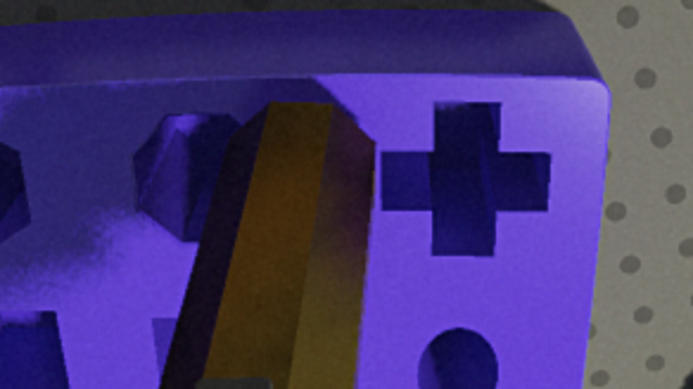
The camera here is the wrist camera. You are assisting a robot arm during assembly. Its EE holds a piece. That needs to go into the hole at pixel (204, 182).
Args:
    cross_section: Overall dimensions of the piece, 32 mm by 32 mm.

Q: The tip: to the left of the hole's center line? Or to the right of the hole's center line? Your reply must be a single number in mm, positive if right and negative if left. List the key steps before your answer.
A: Tip at [303, 165], hole at [204, 182]
Gap along the axis ≈ 9.4 mm
Pushed straight in, it lands at [306, 148]
Its miss has a component of 89.6 px right
Scale that way ≈ 4.36 px/mm
Offset = 89.6 / 4.36 = 20.6 mm
Answer: +20.6
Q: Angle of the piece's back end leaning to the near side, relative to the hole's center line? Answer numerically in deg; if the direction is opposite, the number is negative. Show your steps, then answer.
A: If it were straight, the piece would be seen about 24° from end-on
It's seen about 33° from end-on
Its back end leans 33 - 24 = 9° to the far side, so its tip points to the near side
Answer: -9
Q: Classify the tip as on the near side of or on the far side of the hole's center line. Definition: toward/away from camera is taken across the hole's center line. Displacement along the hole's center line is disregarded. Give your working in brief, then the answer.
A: Tip at [303, 165], hole at [204, 182]
Gap along the axis ≈ 9.4 mm
Pushed straight in, it lands at [306, 148]
Its miss has a component of 58.9 px to the near side
Scale that way ≈ 3.95 px/mm
Offset = 58.9 / 3.95 = 14.9 mm
Answer: near side
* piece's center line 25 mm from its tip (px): [291, 231]
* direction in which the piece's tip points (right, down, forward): [0.13, -0.71, 0.69]
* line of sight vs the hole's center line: 26 degrees
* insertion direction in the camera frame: [0.10, -0.59, 0.80]
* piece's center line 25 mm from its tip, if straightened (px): [294, 214]
